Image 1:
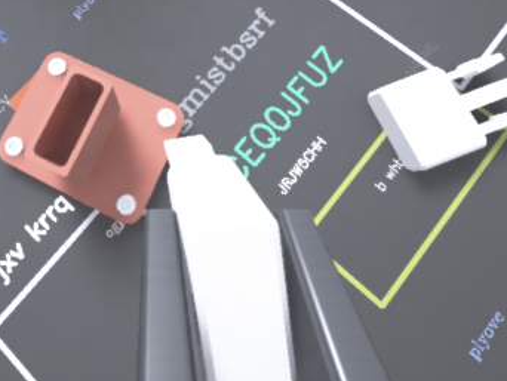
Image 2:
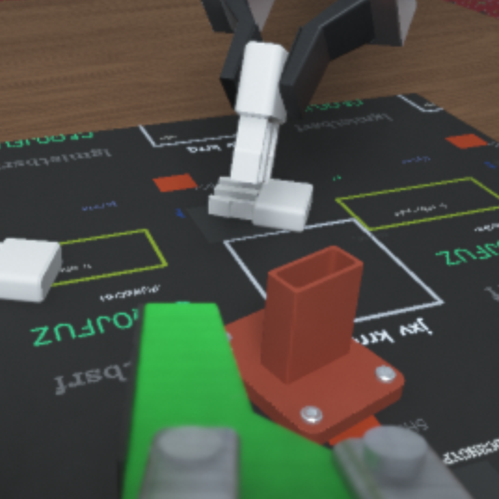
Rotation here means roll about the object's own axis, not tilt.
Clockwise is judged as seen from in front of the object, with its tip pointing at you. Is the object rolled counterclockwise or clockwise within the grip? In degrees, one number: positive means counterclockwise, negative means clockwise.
-10
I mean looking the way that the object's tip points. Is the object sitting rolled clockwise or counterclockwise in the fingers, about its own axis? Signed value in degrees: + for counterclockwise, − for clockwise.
10
